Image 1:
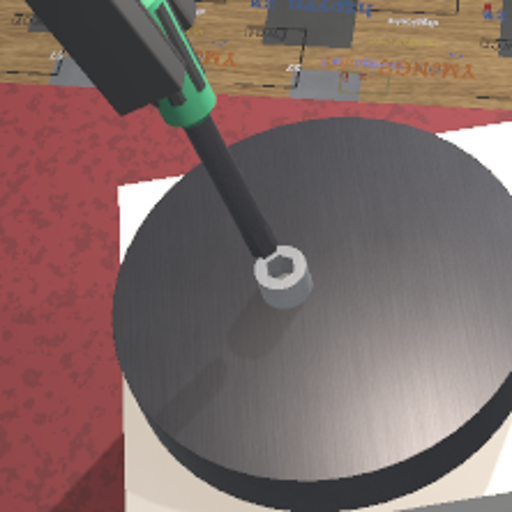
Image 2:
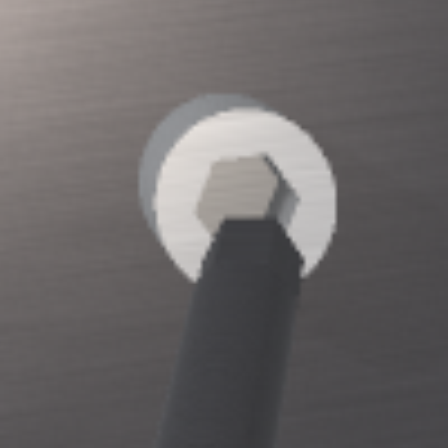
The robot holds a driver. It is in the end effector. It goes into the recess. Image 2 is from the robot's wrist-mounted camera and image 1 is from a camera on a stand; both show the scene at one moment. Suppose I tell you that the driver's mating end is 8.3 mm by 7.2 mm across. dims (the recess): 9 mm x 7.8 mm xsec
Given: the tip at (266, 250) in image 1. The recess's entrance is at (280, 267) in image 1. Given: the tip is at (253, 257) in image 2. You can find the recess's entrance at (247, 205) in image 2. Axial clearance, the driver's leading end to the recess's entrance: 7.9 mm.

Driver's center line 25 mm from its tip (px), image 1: (232, 187)
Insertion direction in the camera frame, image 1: [0.08, 0.57, 0.81]
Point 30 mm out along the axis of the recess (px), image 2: (317, 275)
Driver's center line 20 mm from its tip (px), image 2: (231, 367)
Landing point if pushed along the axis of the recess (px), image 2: (237, 239)
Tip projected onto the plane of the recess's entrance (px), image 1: (271, 265)
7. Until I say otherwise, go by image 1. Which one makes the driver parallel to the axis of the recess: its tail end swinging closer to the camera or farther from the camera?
Closer
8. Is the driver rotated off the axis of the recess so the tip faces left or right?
Right
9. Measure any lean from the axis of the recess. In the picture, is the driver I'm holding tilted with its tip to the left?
No
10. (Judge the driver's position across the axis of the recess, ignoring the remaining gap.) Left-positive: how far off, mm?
2.4 mm
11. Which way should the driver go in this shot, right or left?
It should go right.
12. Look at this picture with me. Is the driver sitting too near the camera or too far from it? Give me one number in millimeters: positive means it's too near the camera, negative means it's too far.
-1.6 mm
